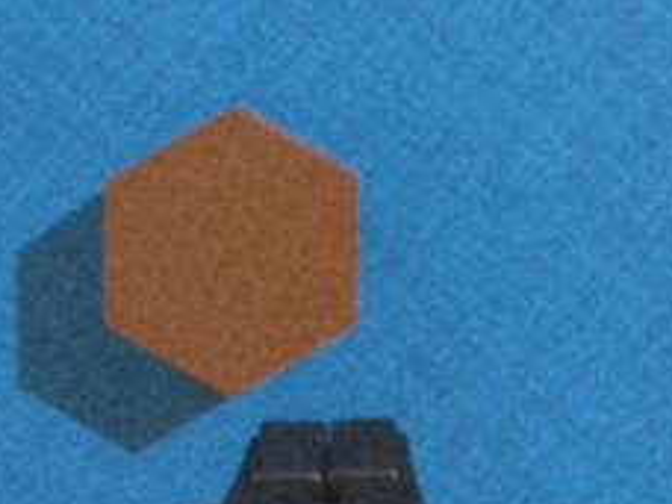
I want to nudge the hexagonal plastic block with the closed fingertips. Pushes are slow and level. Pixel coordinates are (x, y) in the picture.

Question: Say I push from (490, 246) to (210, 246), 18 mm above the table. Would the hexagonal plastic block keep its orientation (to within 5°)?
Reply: Yes.

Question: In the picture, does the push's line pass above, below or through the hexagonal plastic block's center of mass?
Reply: Through it

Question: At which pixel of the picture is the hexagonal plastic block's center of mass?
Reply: (237, 243)

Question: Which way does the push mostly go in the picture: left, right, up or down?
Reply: left
